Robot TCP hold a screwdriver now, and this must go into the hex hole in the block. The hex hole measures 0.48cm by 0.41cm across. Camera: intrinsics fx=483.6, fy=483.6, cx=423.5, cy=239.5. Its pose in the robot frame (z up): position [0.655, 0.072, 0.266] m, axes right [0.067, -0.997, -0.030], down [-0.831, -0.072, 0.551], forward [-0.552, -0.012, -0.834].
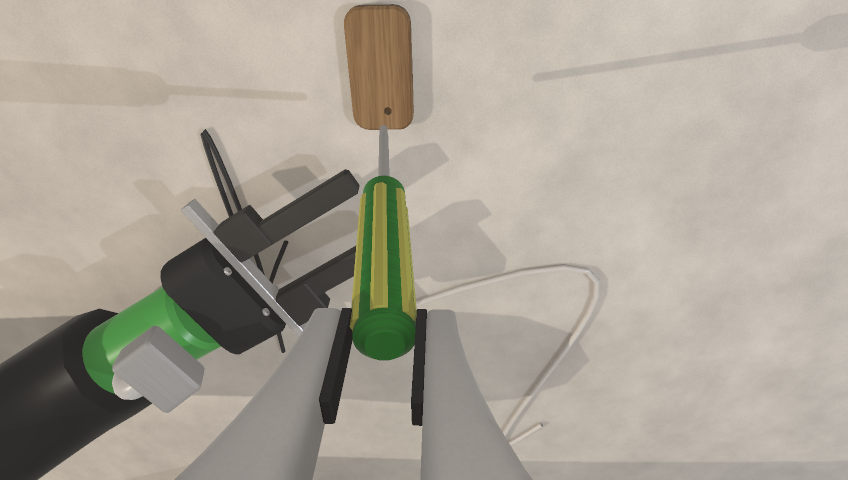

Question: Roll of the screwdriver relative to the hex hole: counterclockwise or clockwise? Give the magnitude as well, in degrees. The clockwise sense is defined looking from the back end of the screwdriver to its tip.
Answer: Unclear from this view: somewhere between 10.0 degrees clockwise and 21.0 degrees counterclockwise. A closer look or another angle would help.

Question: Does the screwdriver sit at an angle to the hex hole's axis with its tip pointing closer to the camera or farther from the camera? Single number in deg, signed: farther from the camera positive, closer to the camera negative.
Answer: 2.0

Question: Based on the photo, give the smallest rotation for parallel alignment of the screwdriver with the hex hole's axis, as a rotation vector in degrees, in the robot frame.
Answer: [-6, -1, 0]

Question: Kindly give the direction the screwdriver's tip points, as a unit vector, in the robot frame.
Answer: [-0.01, 0.10, -0.99]

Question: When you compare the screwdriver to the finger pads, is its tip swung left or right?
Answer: Left

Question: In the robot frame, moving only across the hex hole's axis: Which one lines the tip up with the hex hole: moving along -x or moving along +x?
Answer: -x

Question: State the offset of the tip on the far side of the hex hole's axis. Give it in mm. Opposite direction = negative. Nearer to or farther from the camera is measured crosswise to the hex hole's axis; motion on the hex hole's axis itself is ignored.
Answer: -3.9

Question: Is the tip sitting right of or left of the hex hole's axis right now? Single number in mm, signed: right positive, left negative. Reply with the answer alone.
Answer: 0.4

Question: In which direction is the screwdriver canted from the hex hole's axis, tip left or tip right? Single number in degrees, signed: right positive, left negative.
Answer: -5.5

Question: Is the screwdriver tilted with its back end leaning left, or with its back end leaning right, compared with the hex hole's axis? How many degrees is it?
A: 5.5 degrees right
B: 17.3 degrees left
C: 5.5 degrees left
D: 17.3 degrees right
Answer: A

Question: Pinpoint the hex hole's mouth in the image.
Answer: [387, 111]

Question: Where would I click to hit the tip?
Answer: [383, 128]

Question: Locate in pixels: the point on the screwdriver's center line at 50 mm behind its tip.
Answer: [383, 173]

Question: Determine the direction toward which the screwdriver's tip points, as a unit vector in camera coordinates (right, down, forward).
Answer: [-0.07, -0.55, 0.83]

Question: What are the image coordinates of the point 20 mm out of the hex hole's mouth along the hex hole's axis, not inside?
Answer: [384, 123]

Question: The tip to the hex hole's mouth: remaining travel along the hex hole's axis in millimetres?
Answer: 36.5 mm

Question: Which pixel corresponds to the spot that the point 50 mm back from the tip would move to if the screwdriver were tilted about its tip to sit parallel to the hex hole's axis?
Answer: [371, 174]

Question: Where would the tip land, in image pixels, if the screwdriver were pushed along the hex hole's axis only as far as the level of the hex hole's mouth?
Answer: [390, 104]
